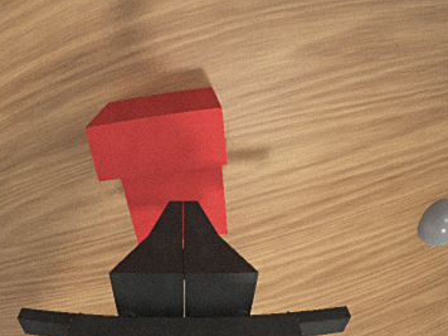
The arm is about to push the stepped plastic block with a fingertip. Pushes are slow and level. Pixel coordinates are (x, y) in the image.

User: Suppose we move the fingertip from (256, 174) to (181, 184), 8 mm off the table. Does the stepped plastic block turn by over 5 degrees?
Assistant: Yes
